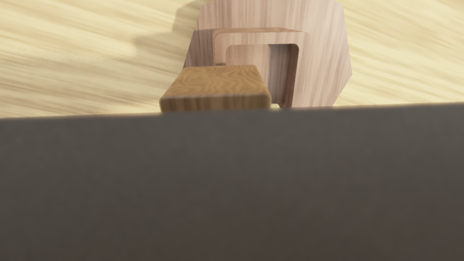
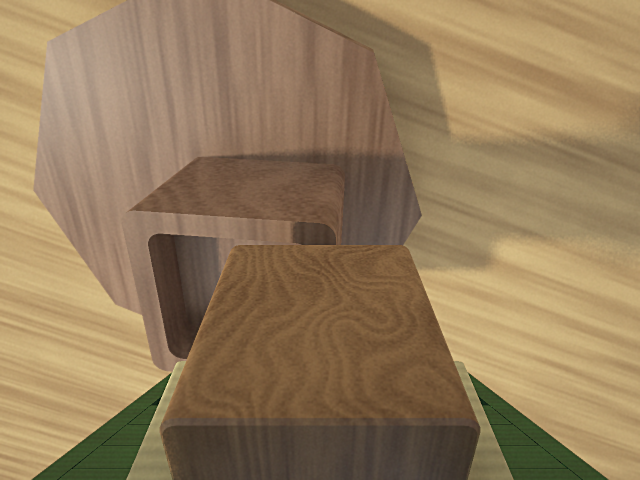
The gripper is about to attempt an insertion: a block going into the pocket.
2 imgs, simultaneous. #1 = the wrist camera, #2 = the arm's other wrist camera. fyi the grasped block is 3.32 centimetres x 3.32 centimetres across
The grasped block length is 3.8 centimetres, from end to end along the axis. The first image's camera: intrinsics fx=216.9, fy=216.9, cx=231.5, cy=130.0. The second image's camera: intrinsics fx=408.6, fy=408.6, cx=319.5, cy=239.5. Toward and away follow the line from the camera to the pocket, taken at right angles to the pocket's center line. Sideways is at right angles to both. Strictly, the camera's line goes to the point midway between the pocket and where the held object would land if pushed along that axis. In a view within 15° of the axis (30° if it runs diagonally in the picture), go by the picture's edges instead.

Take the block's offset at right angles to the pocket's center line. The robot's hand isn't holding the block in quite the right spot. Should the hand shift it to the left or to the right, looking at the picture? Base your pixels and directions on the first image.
It should shift it to the right.

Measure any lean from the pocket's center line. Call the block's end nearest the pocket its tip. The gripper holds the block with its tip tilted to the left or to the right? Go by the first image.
The tip is tilted to the right.

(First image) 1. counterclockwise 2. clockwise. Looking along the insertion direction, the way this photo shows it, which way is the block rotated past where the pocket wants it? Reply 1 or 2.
1

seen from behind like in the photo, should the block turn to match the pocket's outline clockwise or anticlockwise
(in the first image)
clockwise

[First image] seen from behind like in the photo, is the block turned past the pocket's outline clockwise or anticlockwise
anticlockwise
